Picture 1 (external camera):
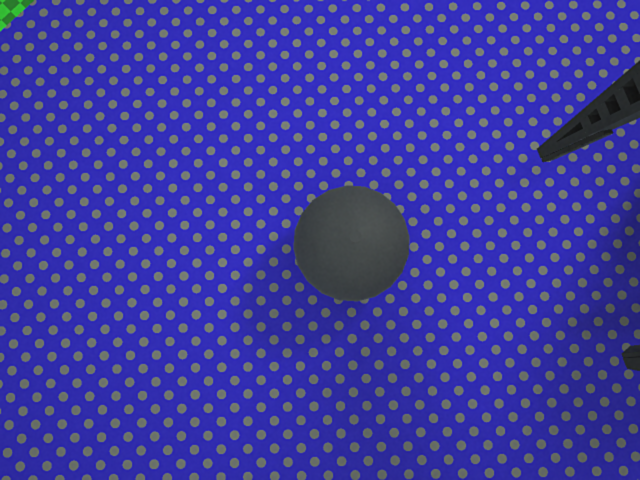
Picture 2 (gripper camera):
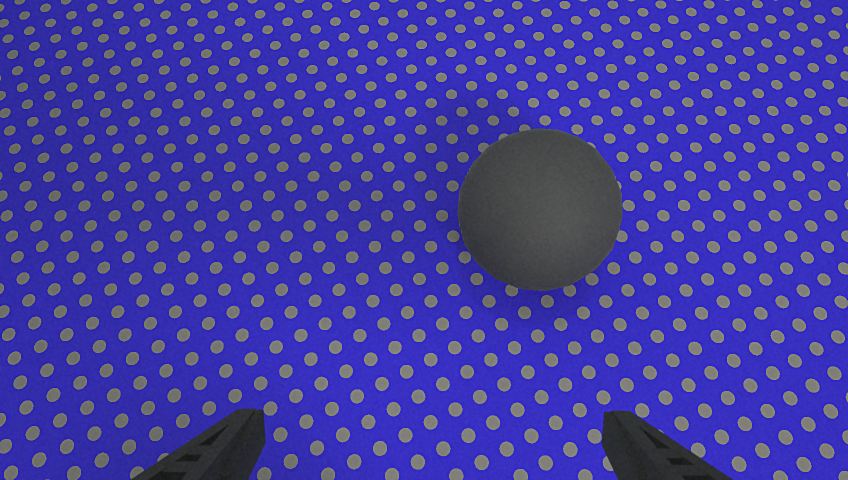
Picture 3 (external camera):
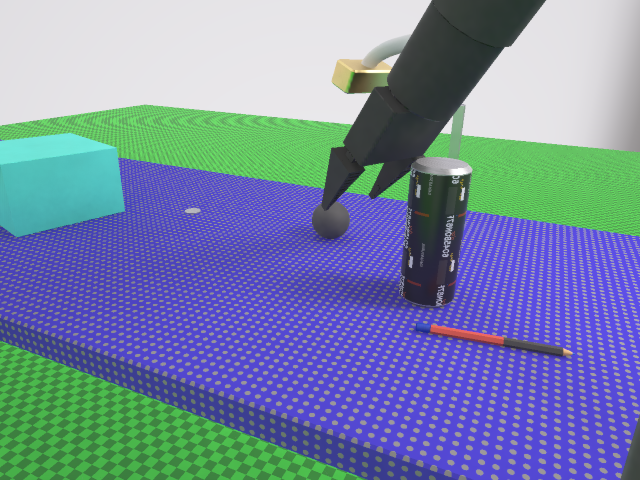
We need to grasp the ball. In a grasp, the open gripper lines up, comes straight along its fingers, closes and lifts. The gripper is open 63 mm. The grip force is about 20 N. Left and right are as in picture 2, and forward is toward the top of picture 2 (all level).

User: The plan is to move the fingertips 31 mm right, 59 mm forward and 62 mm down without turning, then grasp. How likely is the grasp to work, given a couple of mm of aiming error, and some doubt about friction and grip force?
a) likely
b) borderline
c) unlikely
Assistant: b
